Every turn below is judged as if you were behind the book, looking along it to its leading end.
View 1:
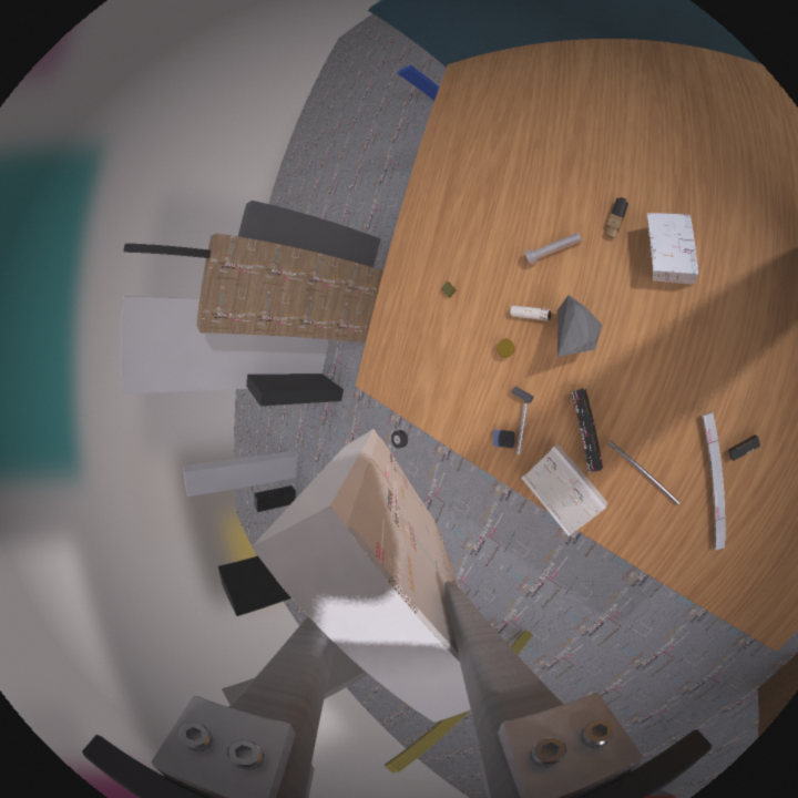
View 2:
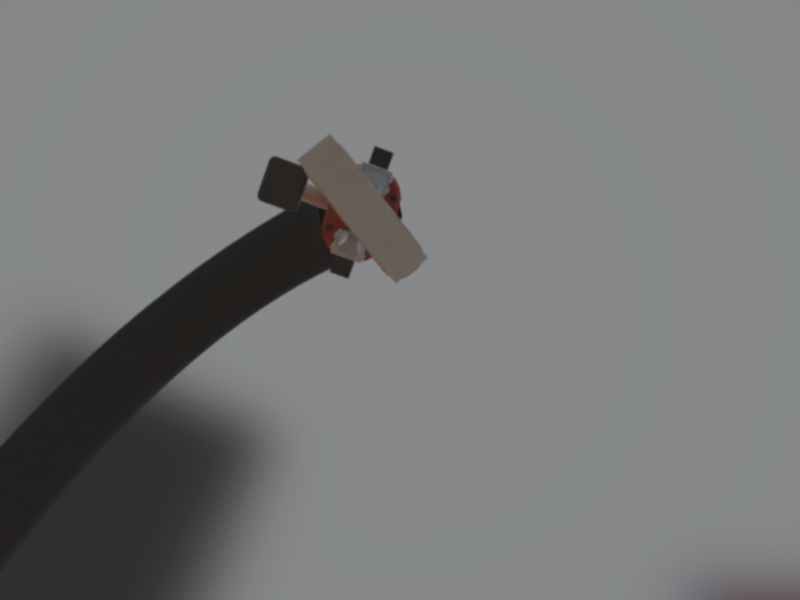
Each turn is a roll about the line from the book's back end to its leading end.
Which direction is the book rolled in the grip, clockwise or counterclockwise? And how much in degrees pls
31° counterclockwise
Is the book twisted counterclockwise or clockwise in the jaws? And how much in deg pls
31° counterclockwise
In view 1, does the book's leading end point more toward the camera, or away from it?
away
